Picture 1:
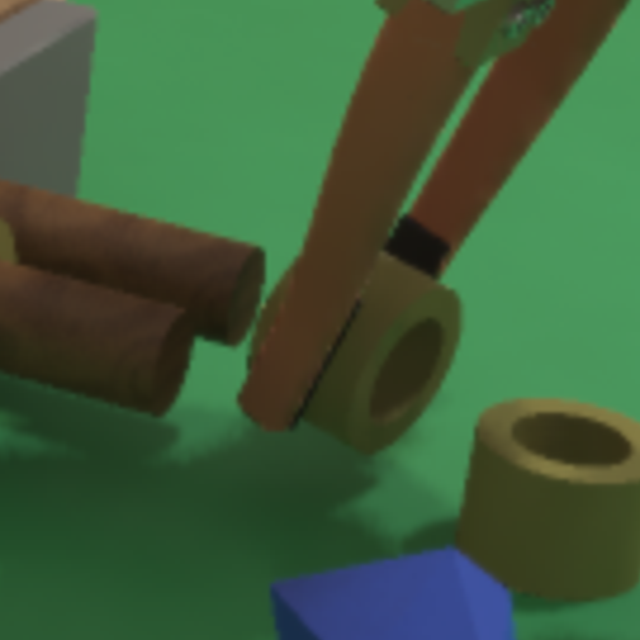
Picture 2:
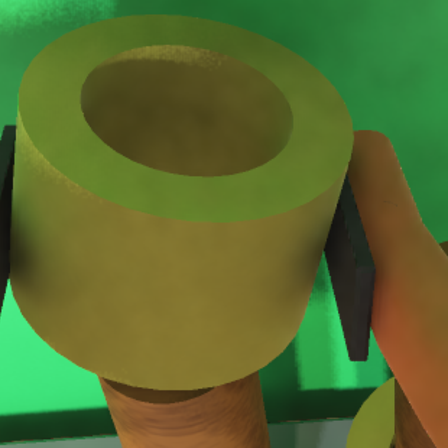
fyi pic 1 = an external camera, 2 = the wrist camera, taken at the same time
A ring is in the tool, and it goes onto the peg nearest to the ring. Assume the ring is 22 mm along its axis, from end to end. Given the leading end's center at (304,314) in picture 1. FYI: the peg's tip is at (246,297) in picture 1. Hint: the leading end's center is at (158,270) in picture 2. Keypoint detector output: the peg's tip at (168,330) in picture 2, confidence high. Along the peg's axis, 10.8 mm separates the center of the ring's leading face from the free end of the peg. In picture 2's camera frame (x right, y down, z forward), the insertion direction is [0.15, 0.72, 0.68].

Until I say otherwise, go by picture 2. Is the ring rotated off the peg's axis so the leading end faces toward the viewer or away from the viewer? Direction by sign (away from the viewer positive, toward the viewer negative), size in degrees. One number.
-4.2
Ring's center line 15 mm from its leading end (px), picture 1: (374,354)
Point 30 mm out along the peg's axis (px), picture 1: (413,341)
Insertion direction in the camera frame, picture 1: [-0.90, -0.26, 0.35]
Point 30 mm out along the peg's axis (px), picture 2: (121,145)
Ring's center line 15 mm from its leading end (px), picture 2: (177,160)
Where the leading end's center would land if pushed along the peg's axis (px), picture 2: (173,329)
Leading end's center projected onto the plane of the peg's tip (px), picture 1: (245,298)
